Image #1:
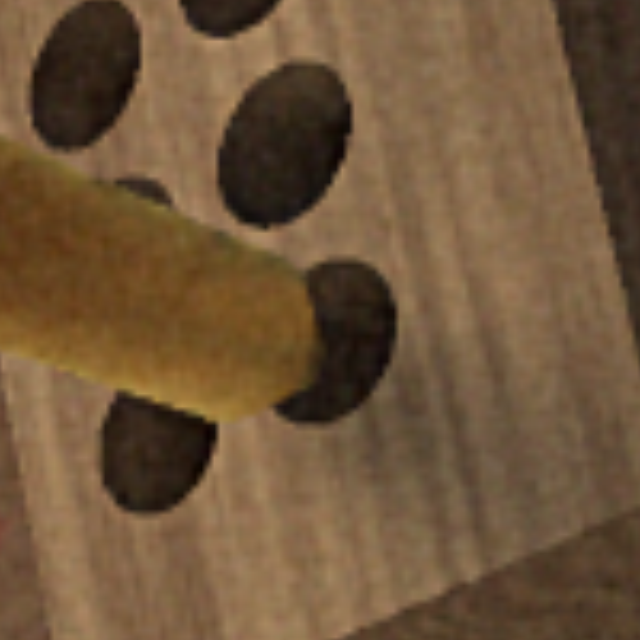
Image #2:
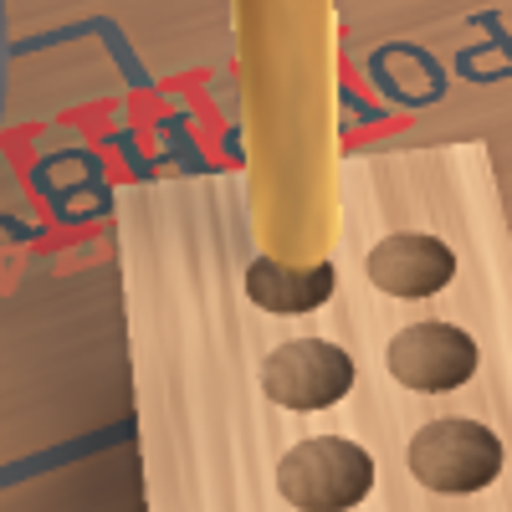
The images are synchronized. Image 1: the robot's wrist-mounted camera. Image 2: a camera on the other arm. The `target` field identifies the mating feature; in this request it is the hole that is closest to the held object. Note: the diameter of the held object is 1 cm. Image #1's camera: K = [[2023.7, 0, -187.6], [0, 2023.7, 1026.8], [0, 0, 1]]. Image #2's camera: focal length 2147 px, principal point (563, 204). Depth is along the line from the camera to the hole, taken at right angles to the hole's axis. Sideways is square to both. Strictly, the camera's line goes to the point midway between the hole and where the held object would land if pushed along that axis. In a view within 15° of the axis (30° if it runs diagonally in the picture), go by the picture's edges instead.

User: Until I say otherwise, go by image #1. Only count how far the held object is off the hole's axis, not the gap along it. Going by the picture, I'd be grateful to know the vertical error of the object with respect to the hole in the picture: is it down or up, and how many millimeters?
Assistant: Down, 1.4 mm

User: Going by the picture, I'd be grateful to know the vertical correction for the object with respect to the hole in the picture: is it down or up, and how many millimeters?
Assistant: Up, 1.4 mm
